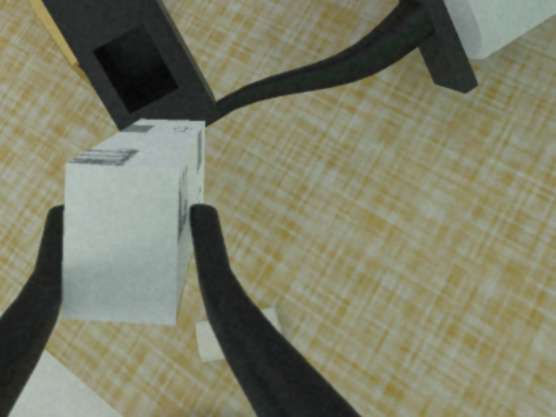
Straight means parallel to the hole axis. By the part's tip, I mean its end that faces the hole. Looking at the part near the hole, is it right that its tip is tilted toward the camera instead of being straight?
No
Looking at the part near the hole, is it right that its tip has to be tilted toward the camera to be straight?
Yes
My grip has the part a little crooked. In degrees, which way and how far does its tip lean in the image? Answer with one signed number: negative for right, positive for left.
-7.0°
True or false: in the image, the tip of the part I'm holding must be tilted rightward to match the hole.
False
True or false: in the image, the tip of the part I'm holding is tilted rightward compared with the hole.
True
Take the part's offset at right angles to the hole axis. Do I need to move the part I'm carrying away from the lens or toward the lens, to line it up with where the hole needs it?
I need to move it toward the lens.
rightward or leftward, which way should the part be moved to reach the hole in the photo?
leftward
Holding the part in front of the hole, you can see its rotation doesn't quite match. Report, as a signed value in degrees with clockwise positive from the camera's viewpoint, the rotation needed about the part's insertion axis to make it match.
-29.1 degrees
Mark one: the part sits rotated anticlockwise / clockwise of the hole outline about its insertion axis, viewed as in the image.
clockwise
